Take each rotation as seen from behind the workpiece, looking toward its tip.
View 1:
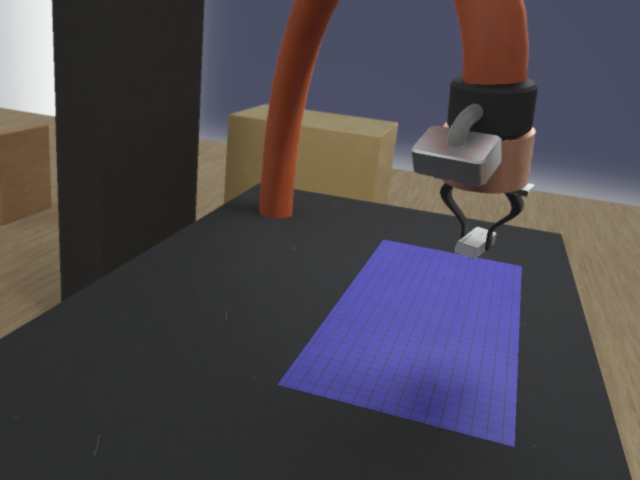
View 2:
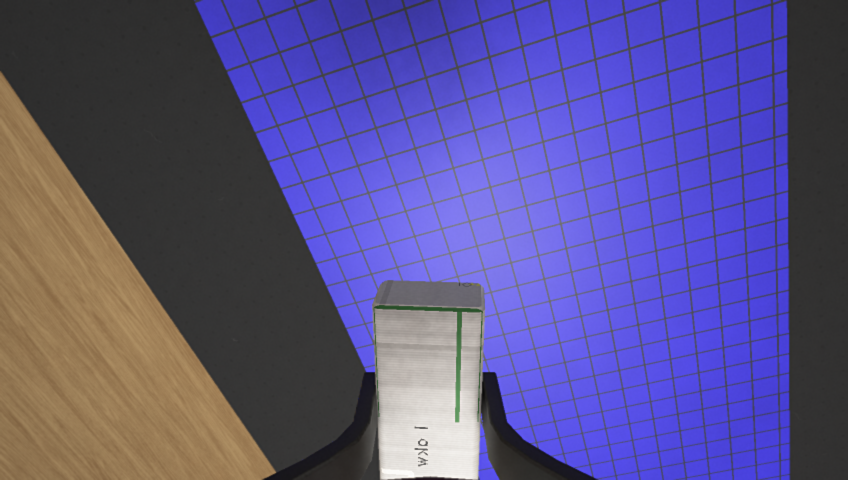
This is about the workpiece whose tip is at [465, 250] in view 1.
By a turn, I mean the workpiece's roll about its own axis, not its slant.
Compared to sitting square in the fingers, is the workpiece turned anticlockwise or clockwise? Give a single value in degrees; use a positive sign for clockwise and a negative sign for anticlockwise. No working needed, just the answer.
-4
